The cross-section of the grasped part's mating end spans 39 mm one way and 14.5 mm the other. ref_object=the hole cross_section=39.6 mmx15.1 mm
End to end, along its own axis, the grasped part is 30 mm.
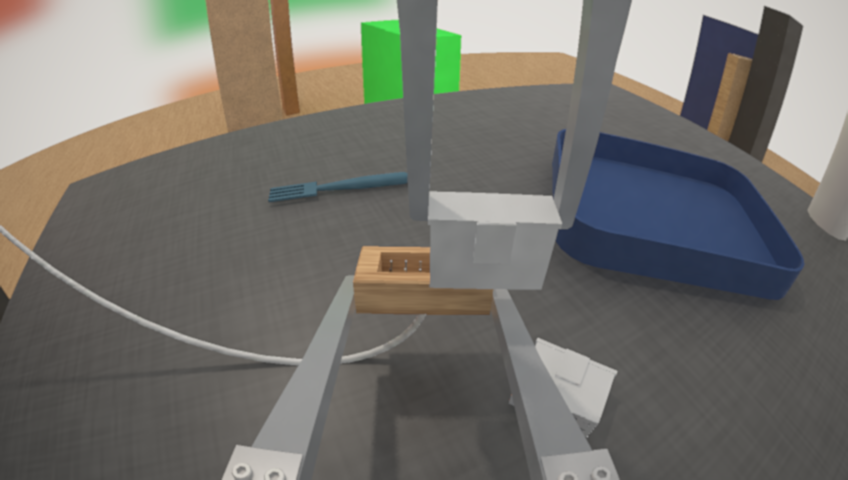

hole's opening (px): [427, 262]
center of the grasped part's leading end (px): [484, 274]
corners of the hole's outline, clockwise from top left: [380, 251], [474, 253], [478, 273], [376, 272]
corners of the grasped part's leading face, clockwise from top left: [430, 259], [534, 262], [541, 290], [429, 288]
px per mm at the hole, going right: 2.5
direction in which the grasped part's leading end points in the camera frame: [-0.01, 0.75, 0.66]
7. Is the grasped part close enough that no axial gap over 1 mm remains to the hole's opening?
no
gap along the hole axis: 6.9 mm
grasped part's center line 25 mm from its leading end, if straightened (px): [491, 211]
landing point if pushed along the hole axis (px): [483, 290]
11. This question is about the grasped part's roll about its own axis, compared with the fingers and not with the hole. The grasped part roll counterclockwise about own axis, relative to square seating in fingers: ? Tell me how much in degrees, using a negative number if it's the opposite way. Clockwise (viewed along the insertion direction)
0
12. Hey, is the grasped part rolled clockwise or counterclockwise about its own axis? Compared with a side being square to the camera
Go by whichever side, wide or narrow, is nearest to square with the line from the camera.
counterclockwise
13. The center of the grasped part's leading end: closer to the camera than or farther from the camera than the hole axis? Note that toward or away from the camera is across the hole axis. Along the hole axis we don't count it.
closer
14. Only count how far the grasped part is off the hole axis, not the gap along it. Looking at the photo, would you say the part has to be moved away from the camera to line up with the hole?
Yes
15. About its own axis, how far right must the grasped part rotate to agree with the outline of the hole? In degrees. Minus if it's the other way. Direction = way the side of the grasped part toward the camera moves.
2
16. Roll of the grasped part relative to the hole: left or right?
left
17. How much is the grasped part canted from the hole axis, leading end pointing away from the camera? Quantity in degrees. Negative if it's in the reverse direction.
10
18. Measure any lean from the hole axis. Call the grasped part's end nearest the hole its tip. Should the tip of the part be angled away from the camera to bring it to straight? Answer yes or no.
no
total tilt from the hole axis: 10 degrees
